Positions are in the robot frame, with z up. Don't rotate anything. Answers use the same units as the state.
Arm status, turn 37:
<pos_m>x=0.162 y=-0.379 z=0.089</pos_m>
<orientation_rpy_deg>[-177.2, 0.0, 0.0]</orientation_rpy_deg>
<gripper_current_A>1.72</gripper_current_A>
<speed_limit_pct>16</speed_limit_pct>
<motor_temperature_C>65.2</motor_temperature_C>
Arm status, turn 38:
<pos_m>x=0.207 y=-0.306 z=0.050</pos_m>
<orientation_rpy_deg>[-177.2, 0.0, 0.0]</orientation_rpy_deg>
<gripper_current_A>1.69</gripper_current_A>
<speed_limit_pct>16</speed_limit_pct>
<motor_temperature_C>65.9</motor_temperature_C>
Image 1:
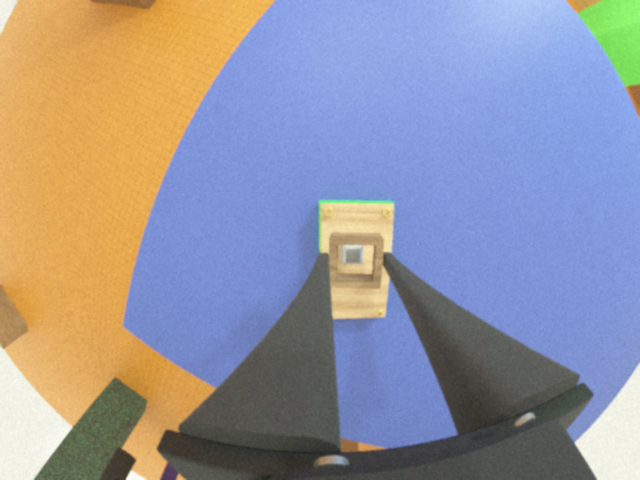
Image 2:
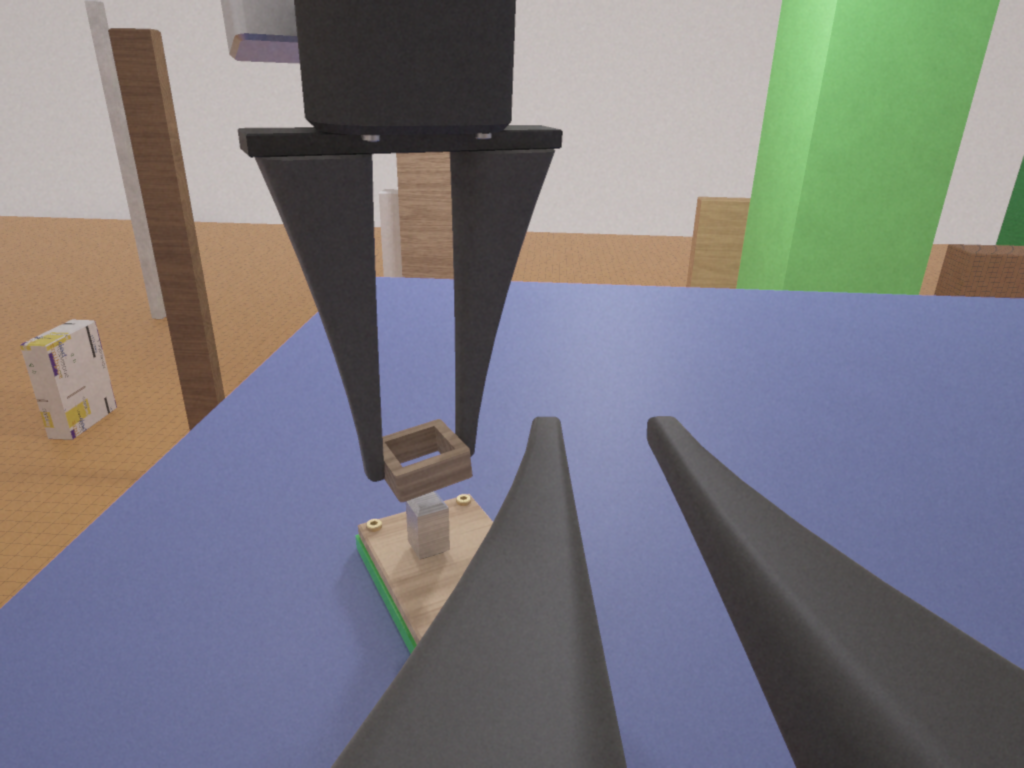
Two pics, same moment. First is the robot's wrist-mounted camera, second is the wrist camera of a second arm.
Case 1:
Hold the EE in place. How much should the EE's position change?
x=0.000 y=0.000 z=0.000
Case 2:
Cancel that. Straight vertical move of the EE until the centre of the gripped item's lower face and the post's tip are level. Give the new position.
x=0.207 y=-0.306 z=0.039
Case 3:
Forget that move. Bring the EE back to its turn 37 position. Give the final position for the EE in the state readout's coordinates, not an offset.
x=0.162 y=-0.379 z=0.089
